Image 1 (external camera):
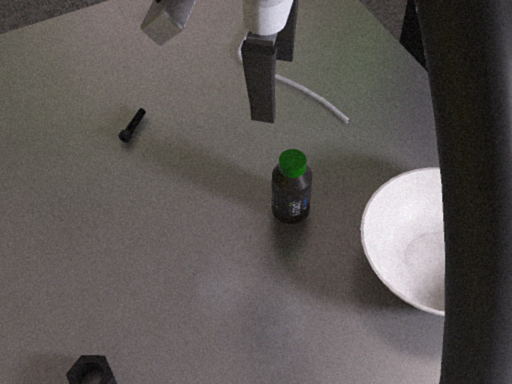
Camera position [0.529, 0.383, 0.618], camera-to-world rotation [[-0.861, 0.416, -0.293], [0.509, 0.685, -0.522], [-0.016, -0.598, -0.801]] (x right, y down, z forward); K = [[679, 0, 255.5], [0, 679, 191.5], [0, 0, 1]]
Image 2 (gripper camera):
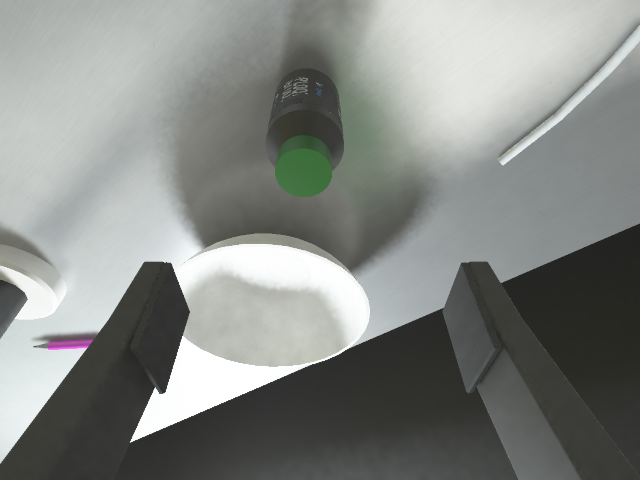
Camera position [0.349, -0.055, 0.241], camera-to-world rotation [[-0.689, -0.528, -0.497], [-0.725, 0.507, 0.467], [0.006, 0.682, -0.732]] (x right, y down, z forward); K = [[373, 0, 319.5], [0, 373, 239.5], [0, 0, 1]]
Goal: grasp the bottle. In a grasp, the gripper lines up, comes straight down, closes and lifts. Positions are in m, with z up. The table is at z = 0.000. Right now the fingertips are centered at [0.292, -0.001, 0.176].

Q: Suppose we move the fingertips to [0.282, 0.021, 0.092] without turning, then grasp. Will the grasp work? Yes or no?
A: No

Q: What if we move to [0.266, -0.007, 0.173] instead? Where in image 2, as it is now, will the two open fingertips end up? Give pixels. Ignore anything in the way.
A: [269, 311] and [509, 311]

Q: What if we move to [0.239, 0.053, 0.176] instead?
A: [223, 407] and [402, 406]

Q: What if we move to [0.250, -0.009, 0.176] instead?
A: [312, 338] and [541, 338]

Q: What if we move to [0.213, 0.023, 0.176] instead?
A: [319, 405] and [498, 404]

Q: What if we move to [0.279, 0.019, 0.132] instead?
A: [211, 239] and [395, 239]

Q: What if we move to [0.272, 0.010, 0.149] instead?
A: [234, 269] and [434, 269]

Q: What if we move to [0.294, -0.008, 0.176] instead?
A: [191, 271] and [471, 272]

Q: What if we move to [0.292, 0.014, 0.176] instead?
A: [154, 312] and [405, 311]
